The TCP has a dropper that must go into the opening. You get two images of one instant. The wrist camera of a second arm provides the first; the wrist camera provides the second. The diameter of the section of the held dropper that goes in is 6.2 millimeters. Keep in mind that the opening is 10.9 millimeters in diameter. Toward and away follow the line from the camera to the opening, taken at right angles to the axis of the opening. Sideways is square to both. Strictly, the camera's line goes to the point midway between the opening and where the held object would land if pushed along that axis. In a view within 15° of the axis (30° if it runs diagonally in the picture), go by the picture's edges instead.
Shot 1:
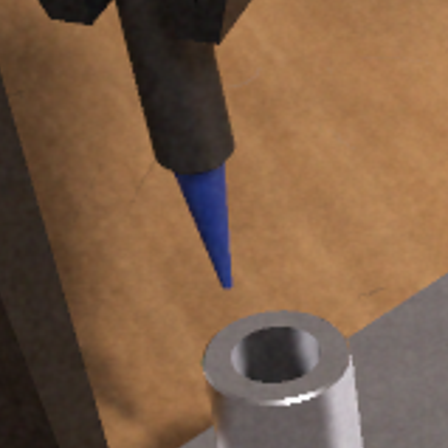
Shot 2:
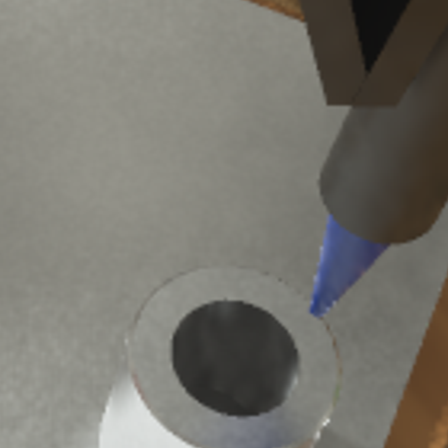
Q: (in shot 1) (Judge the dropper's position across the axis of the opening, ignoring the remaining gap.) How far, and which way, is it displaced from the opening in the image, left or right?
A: 4 mm left
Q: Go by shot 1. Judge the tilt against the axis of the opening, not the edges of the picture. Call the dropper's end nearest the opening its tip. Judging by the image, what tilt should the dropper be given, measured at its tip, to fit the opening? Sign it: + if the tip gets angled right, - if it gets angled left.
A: -3°
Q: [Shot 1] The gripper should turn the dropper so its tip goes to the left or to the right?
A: So the tip goes to the left.
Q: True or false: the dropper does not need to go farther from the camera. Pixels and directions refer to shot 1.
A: True
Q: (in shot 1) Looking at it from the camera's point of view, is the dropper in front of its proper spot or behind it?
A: behind
